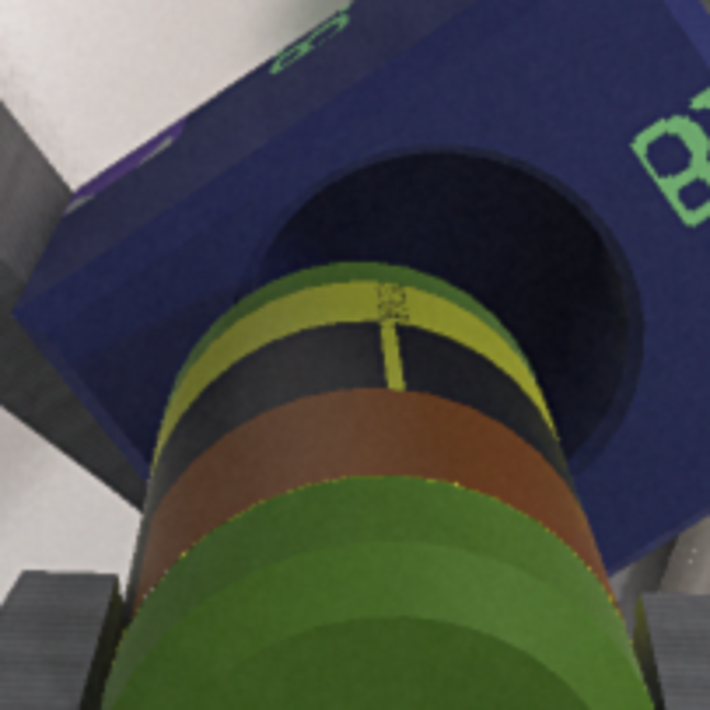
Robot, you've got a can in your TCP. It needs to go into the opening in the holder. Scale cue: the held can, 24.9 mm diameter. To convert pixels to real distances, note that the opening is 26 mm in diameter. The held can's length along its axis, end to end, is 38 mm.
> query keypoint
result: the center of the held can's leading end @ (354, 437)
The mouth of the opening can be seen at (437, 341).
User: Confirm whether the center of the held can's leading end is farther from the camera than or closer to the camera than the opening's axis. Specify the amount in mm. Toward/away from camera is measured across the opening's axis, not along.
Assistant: 5.0 mm farther
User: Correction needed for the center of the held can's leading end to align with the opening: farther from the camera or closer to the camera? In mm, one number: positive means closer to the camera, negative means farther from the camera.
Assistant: 5.0
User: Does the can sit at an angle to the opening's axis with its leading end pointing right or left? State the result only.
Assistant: Left
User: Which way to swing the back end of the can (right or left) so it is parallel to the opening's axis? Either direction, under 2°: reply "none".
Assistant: Left
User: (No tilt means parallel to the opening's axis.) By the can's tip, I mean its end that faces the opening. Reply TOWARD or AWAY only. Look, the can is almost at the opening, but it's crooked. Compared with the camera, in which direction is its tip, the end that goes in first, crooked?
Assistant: AWAY
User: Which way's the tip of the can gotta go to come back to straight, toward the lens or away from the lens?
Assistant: Toward
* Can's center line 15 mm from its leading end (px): (362, 560)
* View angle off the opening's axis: 28°
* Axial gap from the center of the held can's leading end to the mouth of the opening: 2.9 mm
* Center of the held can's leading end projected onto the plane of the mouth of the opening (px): (355, 413)
